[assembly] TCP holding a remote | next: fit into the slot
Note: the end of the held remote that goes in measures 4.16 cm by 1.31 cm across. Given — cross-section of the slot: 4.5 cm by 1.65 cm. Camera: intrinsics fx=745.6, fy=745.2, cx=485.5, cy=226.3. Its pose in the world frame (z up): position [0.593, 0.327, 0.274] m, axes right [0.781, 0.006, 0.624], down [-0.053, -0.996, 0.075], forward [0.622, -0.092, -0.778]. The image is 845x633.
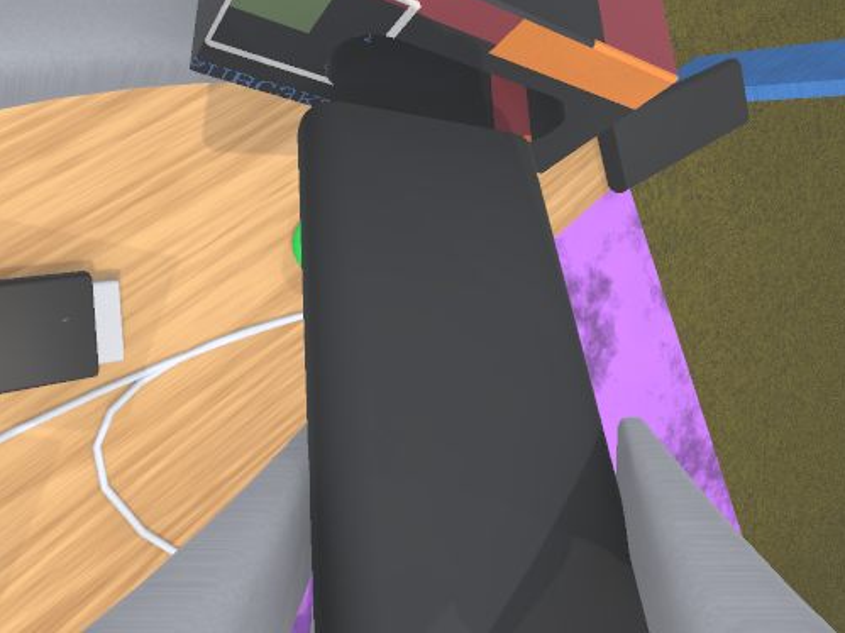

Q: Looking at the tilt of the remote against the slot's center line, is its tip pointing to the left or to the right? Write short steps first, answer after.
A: Tip at (419, 143)
50 mm back along its center line: (461, 417)
If it were straight, that would be at (428, 435)
The difference has a component of 34.1 px to the right
At about 7.04 px/mm, that's 34.1 / 7.04 = 4.8 mm
Its rear end leans asin(4.8 / 50) = 6° that way, so its tip points to the left
=> left
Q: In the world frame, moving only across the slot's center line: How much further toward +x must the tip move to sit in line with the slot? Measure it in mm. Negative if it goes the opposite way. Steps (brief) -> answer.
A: Move to the right ≈ 6.3 mm, along [0.82, 0.04, 0.57]
Move further from the camera ≈ -5.6 mm, along [0.51, -0.50, -0.70]
x: 6.3 × 0.82 + -5.6 × 0.51 = 2.3 mm
=> 2.3
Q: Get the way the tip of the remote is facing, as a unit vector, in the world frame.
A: [0.26, 0.76, -0.59]
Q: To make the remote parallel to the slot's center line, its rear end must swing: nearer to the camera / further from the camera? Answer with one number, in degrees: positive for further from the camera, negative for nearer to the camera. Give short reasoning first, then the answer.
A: If it were straight, the remote would be seen about 59° from end-on
It's seen about 50° from end-on
Its rear end leans 59 - 50 = 9° nearer to the camera, so its tip points further from the camera
=> 9
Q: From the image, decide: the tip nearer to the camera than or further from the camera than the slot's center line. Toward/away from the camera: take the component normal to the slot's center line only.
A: further
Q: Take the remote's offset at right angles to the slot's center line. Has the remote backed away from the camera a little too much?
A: Yes
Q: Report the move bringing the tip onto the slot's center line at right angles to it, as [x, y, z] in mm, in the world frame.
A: [2.3, 3.1, 7.5]
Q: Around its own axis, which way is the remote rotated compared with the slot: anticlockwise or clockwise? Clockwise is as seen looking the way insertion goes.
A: anticlockwise
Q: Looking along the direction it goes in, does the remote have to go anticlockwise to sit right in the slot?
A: No
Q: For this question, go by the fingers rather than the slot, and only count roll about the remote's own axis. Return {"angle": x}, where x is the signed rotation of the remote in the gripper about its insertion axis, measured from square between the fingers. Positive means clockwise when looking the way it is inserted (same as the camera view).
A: {"angle": 26}
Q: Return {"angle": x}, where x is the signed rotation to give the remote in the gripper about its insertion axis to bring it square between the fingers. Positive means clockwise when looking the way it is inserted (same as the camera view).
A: {"angle": -26}
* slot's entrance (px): (453, 95)
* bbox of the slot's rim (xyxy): [324, 35, 565, 142]
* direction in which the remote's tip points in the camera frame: [-0.16, -0.82, 0.55]
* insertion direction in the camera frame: [-0.06, -0.91, 0.42]
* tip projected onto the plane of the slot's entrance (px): (418, 114)
